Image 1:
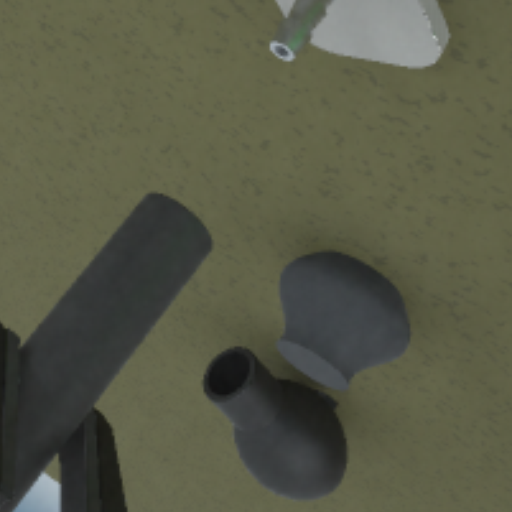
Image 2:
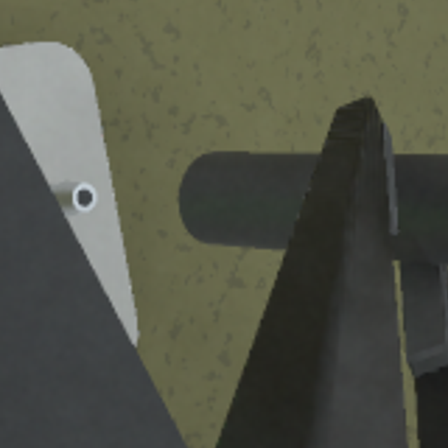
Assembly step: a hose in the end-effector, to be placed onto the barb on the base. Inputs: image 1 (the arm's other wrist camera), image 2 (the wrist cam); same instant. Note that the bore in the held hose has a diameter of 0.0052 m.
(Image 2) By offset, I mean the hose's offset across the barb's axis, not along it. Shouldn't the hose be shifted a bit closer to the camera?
No
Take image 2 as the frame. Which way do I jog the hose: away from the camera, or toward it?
away
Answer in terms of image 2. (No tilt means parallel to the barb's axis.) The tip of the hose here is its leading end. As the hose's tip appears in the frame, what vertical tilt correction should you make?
Tip tilted down
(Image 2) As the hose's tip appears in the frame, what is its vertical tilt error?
Tip tilted up
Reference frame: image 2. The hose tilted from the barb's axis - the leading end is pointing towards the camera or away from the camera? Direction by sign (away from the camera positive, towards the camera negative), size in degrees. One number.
-2
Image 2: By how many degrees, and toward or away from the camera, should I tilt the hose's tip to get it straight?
2 degrees, away from the camera.
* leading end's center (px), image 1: [179, 221]
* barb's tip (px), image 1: [281, 51]
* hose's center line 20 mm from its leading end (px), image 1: [79, 347]
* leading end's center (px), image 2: [212, 197]
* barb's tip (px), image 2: [84, 197]
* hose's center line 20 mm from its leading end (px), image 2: [341, 204]
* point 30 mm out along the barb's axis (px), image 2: [230, 184]
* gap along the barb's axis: 29.2 mm
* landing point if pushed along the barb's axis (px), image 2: [71, 208]
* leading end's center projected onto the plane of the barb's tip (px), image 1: [292, 49]
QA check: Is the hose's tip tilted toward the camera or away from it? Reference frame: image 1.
The tip is tilted 3° away from the camera.
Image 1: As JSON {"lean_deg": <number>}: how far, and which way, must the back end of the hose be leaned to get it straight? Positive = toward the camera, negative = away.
{"lean_deg": -3}
